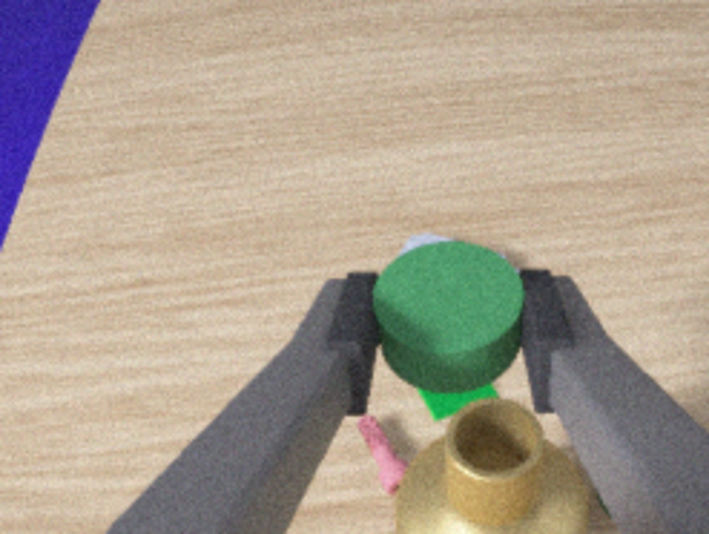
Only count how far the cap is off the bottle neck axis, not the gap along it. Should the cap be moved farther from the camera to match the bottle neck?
No

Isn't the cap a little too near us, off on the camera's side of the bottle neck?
No

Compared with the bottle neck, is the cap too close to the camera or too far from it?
Too far

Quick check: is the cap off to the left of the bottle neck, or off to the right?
It's off to the left.

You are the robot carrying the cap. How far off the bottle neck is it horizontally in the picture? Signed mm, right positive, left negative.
-8.3 mm

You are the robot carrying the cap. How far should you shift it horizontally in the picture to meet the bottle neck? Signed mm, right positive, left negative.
+8.3 mm
